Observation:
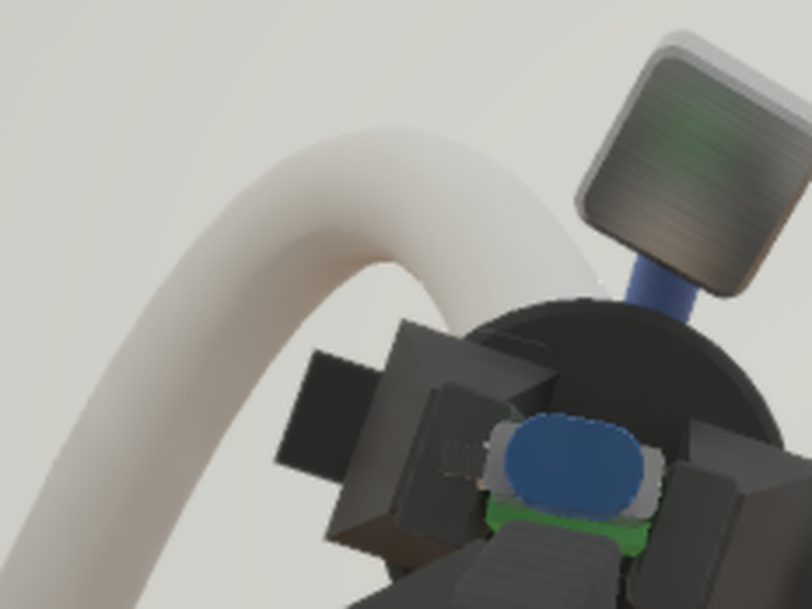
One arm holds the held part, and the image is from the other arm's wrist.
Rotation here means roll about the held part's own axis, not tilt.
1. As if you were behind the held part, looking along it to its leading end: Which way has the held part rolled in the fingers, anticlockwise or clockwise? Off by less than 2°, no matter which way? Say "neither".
clockwise

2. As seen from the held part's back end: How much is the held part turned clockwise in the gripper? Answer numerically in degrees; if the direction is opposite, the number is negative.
+9
